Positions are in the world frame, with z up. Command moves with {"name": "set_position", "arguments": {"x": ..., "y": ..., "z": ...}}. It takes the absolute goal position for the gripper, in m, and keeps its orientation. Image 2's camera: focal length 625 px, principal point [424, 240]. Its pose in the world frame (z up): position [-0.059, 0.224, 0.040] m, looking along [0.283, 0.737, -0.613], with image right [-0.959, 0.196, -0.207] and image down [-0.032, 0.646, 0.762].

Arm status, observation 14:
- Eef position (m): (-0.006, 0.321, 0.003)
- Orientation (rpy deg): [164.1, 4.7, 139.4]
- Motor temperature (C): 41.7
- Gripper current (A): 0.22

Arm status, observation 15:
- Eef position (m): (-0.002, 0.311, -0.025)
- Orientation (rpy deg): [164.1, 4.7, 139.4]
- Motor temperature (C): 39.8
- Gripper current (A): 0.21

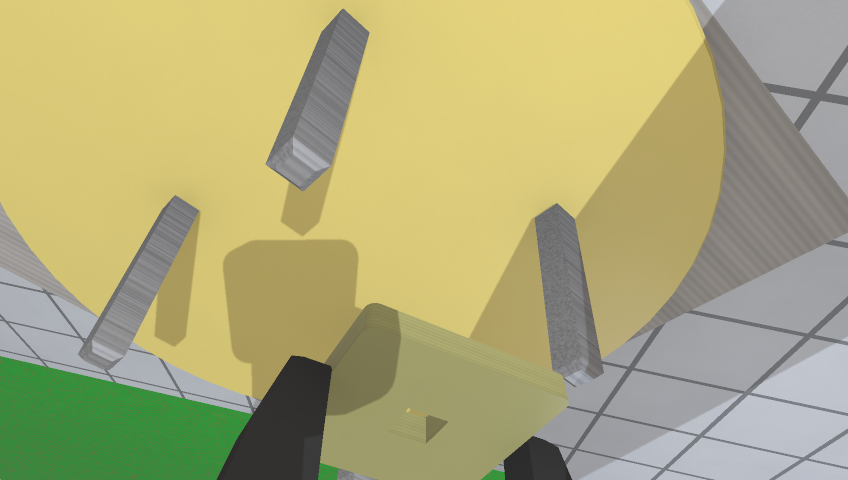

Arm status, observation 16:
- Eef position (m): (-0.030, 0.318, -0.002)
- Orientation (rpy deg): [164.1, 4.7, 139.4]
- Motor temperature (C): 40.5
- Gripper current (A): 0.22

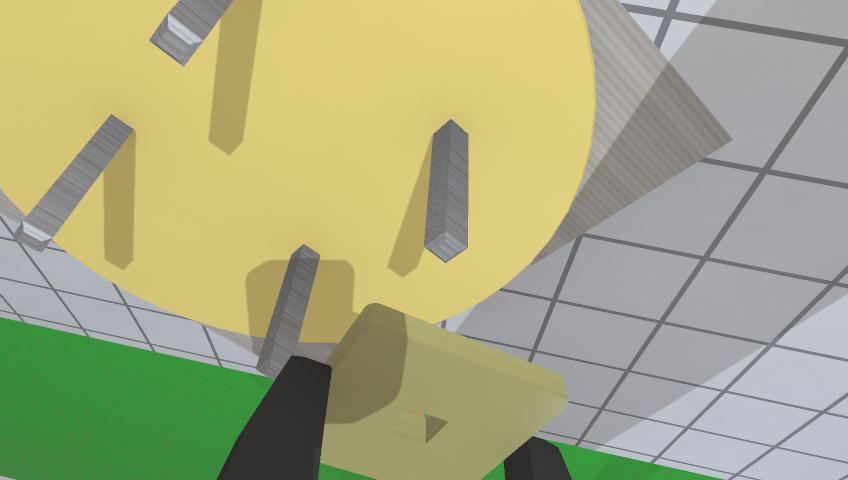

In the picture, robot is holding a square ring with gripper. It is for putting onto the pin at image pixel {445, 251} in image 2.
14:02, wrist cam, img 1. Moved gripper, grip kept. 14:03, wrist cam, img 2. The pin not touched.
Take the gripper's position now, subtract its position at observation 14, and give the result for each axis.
(-0.024, -0.003, -0.005)
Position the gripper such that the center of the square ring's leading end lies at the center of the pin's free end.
{"name": "set_position", "arguments": {"x": -0.028, "y": 0.320, "z": -0.037}}
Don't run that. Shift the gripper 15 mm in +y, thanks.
{"name": "set_position", "arguments": {"x": -0.030, "y": 0.333, "z": -0.002}}
